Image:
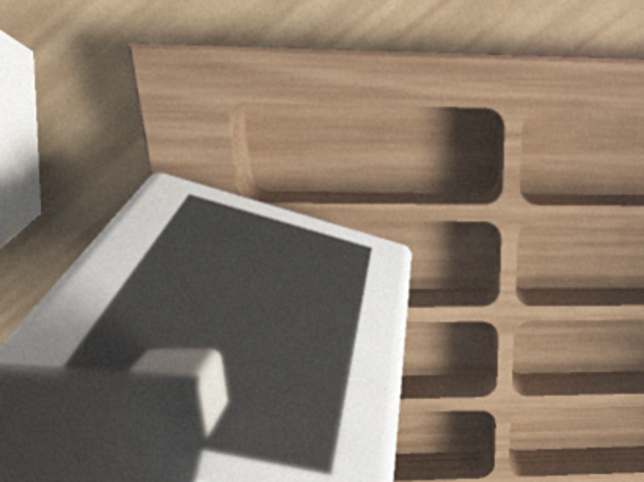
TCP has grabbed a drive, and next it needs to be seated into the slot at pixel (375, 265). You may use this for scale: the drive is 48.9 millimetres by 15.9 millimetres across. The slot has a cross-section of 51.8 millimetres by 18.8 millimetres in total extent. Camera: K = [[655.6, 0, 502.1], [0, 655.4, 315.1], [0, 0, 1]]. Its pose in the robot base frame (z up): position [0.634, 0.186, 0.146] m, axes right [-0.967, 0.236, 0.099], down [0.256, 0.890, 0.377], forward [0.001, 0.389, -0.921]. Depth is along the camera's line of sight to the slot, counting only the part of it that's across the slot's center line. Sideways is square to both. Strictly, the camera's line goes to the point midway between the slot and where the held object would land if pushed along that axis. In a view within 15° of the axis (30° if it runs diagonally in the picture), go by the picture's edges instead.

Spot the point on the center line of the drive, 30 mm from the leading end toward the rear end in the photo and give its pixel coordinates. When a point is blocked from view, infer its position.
(243, 337)
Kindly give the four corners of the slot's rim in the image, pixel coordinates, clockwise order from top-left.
(240, 219), (502, 221), (499, 306), (251, 308)
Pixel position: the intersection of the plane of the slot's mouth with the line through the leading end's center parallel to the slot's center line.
(285, 239)
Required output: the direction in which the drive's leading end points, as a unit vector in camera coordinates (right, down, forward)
[-0.07, -0.58, 0.81]
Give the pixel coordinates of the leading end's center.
(281, 244)
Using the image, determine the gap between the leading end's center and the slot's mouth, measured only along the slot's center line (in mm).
3.5 mm
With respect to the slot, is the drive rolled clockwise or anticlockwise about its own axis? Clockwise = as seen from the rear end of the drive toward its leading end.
clockwise
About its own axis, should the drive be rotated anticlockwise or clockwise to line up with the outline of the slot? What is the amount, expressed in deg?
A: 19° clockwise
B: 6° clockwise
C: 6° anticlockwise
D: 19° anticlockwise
D
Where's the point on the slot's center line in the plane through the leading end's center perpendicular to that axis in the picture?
(374, 270)
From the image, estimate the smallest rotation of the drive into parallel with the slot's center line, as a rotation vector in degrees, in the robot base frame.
[13, -5, 0]
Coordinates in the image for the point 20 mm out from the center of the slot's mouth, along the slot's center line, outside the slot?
(367, 299)
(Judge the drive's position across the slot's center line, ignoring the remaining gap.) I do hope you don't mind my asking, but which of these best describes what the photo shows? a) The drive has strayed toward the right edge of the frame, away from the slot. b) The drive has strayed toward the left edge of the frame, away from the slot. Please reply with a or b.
b
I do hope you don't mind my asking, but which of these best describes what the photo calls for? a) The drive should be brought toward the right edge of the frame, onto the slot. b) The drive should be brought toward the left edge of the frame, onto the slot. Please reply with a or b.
a
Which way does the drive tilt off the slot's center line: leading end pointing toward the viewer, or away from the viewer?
toward
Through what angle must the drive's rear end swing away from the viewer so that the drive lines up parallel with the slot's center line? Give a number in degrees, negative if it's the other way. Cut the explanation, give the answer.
-13
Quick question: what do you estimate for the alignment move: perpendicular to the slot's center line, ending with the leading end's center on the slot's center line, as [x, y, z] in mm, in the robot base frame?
[-15.6, 10.0, 0.0]
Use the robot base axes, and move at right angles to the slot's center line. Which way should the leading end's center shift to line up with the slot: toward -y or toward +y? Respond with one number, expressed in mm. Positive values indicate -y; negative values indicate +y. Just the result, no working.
-10.0
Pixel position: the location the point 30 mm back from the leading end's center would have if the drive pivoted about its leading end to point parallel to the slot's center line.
(239, 298)
